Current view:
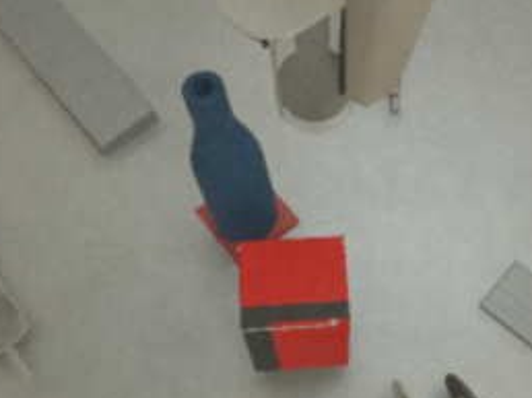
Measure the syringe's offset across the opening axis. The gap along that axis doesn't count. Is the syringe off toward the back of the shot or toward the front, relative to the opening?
Toward the front
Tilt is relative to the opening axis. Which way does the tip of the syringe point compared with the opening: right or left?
Left
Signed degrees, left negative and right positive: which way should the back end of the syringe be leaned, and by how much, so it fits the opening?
-3°
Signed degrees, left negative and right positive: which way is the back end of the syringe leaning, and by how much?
+3°
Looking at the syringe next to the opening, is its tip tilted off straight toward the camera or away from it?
Its tip is tilted off away from the camera.
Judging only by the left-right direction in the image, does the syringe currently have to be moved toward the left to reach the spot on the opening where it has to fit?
Yes
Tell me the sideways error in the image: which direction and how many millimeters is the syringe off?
Right, 27.0 mm
